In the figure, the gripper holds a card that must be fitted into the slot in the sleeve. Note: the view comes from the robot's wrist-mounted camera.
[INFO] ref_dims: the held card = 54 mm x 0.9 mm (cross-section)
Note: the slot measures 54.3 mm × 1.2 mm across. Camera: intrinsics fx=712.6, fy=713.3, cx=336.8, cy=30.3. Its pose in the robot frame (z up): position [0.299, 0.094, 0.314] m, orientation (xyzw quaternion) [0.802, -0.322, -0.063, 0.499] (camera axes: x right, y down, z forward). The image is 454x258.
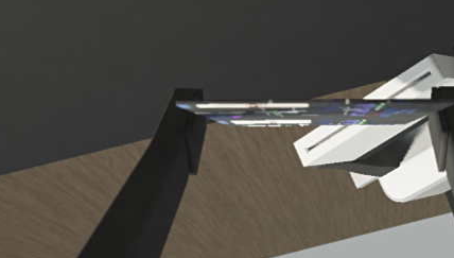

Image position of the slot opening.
(365,112)
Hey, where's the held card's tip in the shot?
(317,124)
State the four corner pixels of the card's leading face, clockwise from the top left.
(234,123), (400,122), (400,124), (234,126)
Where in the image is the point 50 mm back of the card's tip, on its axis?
(317,113)
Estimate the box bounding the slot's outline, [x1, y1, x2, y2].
[308, 71, 427, 149]
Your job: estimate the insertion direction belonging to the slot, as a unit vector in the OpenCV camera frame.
[0.51, 0.09, 0.85]
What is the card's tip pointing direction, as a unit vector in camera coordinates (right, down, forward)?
[-0.03, 0.18, 0.98]
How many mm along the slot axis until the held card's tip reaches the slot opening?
26 mm
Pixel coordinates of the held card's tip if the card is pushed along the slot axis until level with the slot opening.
(359,123)
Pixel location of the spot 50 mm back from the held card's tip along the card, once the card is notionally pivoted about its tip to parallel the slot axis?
(210,127)
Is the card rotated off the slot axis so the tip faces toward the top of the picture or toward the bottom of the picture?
down
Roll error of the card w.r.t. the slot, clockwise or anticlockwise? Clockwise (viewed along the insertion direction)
clockwise
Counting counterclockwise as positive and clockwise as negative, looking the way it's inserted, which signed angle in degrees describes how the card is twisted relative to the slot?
-27°
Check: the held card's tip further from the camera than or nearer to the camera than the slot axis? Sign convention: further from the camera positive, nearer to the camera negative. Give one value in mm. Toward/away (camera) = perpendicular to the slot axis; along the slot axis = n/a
3
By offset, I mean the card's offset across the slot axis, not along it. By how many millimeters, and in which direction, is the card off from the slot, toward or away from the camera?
3 mm away from the camera
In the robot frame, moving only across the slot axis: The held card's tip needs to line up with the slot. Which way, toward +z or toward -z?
-z
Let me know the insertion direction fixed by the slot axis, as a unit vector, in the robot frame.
[0.00, -0.97, -0.23]
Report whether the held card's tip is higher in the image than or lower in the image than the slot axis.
lower
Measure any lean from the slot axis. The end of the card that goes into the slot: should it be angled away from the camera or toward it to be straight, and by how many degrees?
Toward the camera, 33°
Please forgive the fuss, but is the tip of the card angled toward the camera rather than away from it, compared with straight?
No
